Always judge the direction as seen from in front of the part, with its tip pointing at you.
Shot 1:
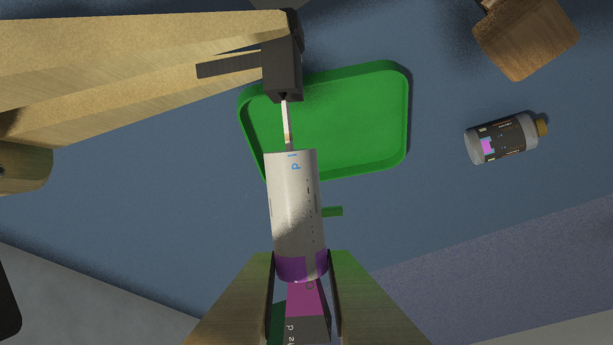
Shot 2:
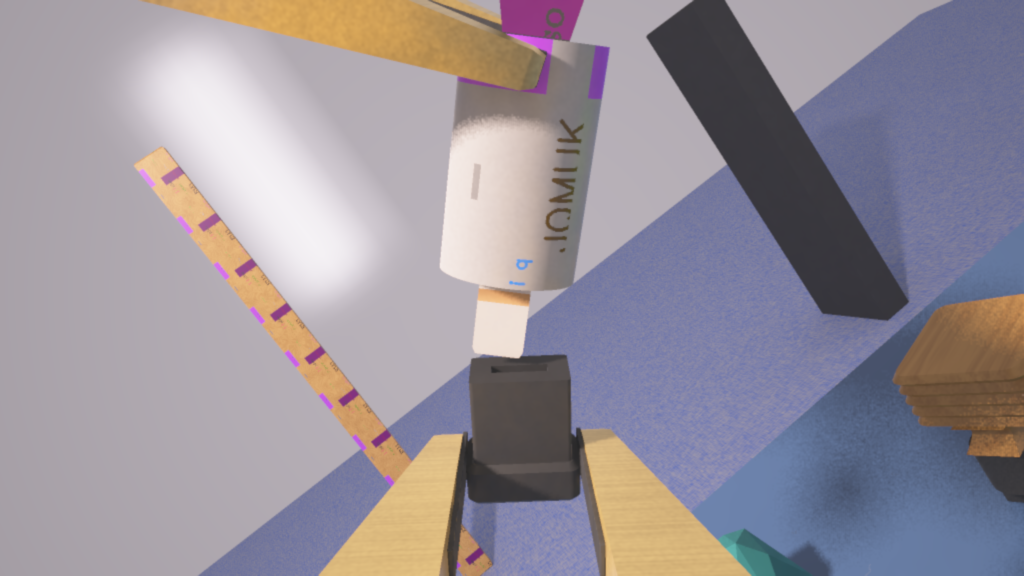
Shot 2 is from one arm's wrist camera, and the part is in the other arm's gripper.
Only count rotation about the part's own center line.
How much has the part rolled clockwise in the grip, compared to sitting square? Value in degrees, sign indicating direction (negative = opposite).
5
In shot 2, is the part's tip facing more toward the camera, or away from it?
away
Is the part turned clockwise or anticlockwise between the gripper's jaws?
clockwise
